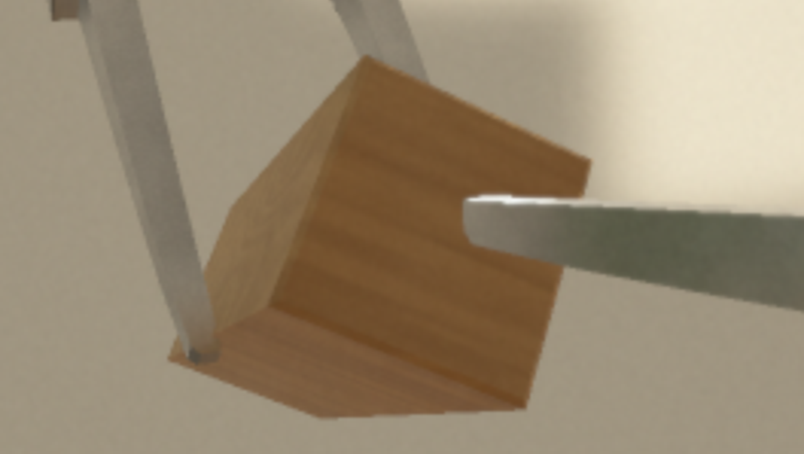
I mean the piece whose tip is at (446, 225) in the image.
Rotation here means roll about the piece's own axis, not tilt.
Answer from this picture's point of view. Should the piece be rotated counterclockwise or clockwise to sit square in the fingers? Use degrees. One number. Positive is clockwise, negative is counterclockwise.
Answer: -30
